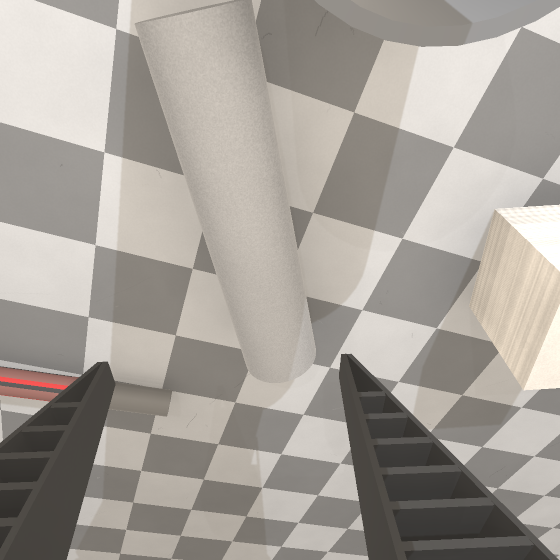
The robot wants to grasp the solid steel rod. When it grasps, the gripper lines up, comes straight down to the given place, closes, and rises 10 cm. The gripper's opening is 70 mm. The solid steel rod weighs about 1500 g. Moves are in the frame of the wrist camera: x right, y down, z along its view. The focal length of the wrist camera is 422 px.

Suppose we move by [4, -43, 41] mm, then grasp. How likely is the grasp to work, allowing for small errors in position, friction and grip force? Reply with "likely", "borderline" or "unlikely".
unlikely

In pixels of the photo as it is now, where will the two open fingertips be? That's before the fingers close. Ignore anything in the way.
[161, 243] and [334, 239]

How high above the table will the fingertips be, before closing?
33 mm

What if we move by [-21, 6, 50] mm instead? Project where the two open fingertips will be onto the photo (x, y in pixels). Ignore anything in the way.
[110, 361] and [275, 356]

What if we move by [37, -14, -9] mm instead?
[230, 331] and [473, 324]
